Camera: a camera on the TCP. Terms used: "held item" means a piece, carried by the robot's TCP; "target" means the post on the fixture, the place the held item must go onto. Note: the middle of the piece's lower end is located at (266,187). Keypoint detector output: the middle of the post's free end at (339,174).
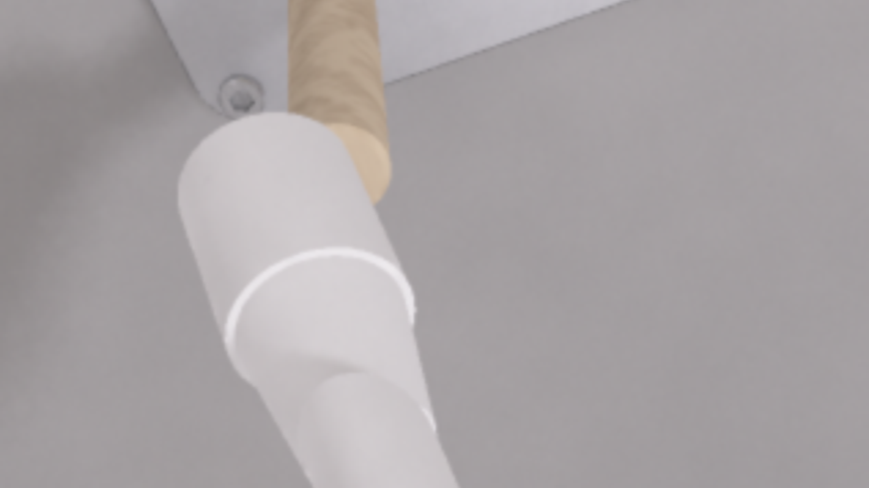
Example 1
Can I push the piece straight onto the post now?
No. Tilt the piece's tail end 14° left and 7° towards the camera, pivoting on its leading end. Move the piece 6.8 mm right. Then guide it straight on.
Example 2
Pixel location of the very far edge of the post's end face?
(339,213)
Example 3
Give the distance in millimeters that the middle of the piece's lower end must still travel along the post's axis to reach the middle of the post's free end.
2.3 mm
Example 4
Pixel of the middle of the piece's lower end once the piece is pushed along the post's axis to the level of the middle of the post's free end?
(266,175)
